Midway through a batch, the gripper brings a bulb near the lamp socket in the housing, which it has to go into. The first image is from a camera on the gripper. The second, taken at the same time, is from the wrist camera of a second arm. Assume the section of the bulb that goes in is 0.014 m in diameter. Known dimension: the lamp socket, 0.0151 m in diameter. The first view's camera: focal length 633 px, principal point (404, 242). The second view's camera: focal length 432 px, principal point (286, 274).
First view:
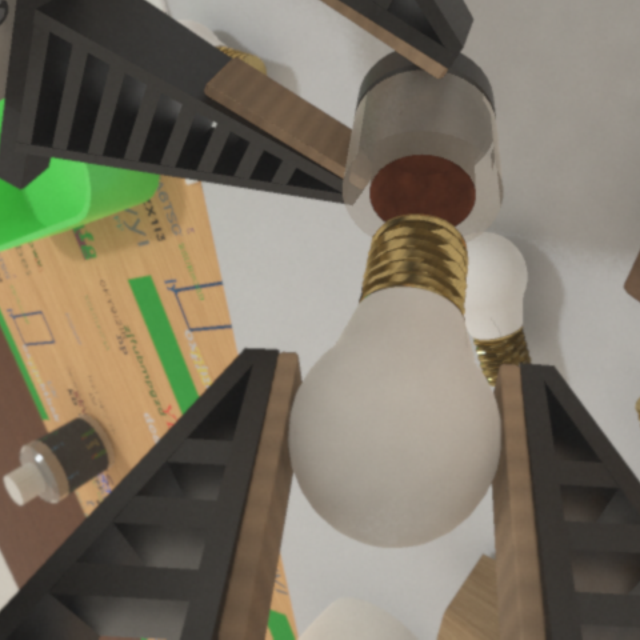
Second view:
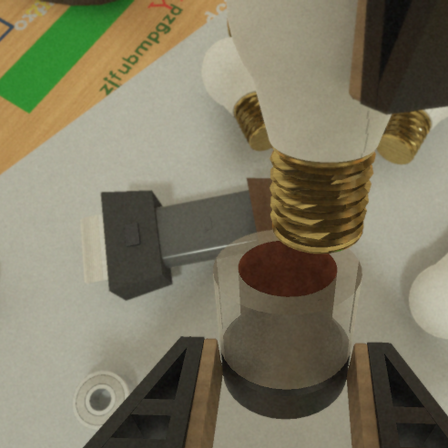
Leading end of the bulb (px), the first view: (419, 248)
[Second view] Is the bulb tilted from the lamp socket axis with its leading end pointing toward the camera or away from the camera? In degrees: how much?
Away, 5°
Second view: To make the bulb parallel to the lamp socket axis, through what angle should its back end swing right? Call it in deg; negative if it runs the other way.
0
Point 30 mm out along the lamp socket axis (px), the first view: (416, 381)
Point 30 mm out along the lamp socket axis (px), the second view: (293, 46)
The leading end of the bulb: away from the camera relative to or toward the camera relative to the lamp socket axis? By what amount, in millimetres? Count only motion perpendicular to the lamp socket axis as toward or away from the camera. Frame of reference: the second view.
Away, 2.4 mm
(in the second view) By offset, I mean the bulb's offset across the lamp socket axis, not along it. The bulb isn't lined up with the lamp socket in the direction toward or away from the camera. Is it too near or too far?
Too far
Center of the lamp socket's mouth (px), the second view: (287, 266)
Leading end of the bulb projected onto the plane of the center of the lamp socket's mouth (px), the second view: (314, 258)
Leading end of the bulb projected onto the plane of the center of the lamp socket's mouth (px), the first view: (420, 221)
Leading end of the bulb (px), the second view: (317, 228)
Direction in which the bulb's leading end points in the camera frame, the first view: [0.11, -0.68, 0.73]
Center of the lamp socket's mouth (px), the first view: (422, 197)
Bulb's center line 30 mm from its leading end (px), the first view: (393, 442)
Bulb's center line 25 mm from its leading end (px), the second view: (330, 43)
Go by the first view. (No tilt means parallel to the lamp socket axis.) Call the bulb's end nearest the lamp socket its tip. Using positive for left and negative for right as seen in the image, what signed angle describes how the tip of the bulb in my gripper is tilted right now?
-4°
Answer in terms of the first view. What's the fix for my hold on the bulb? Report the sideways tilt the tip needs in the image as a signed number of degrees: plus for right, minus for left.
-4°
